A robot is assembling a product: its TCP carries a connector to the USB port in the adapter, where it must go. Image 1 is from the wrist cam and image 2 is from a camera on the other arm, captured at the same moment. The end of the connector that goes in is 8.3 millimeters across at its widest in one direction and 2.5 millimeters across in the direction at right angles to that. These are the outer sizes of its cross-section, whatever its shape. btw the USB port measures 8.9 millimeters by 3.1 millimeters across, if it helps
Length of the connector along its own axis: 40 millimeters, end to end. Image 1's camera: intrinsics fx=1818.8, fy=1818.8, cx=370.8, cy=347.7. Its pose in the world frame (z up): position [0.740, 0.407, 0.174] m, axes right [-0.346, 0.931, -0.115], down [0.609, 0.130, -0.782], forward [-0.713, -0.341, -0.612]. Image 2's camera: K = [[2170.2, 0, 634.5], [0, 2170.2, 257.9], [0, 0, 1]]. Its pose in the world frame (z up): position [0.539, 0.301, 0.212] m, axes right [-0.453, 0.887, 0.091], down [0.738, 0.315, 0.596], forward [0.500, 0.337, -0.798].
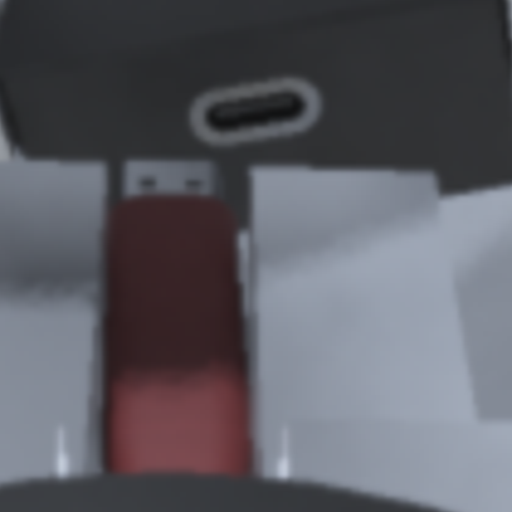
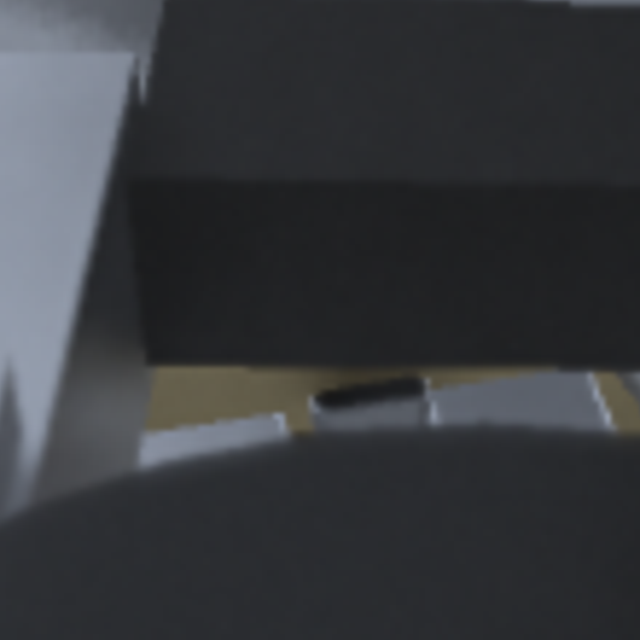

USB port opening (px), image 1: [255, 111]
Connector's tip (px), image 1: [169, 171]
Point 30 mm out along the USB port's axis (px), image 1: [263, 332]
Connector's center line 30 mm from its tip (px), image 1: [177, 426]
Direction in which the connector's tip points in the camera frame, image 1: [-0.10, -0.67, 0.73]
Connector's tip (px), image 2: [369, 392]
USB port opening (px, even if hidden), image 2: [474, 302]
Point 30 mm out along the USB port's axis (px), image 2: [471, 601]
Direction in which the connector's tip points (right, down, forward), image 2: [0.03, -0.75, -0.66]
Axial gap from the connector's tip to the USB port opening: 7.8 mm
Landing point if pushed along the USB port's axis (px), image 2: [367, 307]
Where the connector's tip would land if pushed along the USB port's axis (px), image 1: [171, 119]

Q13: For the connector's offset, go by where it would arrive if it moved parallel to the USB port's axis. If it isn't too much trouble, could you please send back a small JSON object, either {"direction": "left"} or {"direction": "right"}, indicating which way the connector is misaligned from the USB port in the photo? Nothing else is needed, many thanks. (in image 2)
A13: {"direction": "left"}

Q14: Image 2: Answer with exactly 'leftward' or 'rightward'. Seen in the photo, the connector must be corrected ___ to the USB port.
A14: rightward

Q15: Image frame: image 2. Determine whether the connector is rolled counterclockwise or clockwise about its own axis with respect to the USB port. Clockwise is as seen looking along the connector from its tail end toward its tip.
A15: Clockwise

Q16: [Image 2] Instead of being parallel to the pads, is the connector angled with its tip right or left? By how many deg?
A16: Unclear from this view: probably between 14.0° left and 15.0° right. I'd look again from closer, or from another side.
